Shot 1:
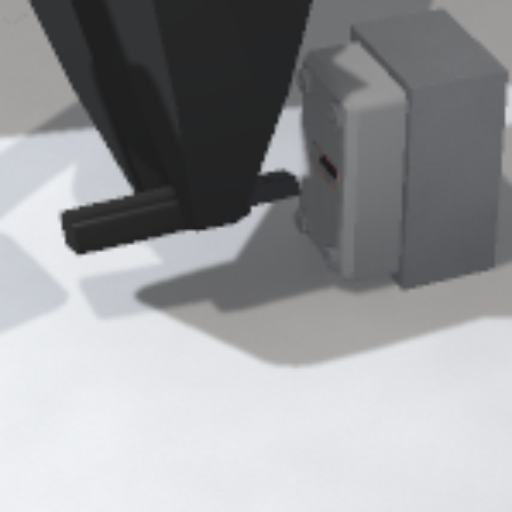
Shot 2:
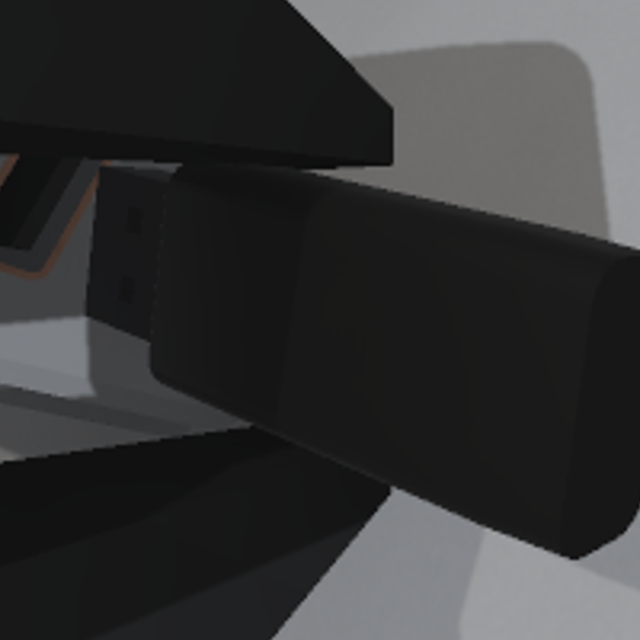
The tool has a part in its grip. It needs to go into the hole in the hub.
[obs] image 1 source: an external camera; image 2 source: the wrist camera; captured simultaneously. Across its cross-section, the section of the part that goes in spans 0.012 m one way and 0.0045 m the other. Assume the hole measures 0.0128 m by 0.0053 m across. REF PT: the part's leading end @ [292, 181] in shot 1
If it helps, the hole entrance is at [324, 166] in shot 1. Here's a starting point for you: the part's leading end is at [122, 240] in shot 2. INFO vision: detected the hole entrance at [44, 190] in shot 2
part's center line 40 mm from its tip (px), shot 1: [112, 223]
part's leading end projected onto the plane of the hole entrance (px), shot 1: [320, 176]
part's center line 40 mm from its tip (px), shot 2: [494, 362]
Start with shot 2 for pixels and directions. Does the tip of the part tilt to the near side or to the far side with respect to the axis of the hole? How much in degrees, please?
near side, 3 degrees
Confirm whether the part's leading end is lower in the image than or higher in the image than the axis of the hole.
lower
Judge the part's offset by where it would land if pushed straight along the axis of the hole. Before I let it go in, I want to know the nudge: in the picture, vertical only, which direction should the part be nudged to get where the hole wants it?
Up
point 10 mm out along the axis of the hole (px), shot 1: [282, 174]
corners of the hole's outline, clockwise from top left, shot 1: [313, 142], [336, 170], [336, 190], [312, 162]
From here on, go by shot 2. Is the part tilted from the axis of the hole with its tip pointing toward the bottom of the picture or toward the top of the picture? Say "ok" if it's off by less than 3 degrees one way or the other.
up
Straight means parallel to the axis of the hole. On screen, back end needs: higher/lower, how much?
Higher, 6°
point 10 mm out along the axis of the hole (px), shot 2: [107, 196]
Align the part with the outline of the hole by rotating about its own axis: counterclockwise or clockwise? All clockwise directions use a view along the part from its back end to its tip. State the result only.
clockwise
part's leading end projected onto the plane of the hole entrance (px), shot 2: [81, 234]
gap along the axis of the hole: 6.7 mm
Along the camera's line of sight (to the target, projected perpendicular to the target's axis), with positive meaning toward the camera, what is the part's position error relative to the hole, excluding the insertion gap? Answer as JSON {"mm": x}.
{"mm": -3.1}
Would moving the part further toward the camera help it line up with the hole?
Yes
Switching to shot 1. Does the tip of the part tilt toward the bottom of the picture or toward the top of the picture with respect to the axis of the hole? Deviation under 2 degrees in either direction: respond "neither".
neither
